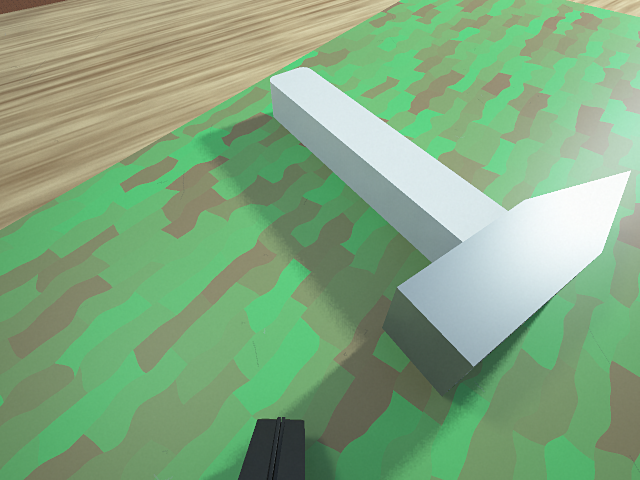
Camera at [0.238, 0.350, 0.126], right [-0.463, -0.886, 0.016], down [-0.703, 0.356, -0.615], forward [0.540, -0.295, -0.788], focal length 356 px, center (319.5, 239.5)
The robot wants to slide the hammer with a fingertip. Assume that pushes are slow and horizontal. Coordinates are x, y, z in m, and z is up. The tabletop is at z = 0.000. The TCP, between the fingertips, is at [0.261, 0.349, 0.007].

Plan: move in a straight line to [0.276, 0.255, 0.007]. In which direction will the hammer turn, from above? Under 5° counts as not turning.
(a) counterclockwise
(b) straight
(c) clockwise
b

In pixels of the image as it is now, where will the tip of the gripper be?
[482, 271]

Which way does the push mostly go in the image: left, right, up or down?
right

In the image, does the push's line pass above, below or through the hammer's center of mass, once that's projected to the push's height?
Through it

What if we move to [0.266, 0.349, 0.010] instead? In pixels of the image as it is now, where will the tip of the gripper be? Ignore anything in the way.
[273, 409]

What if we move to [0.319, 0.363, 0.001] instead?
[188, 304]

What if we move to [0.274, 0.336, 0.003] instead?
[303, 372]
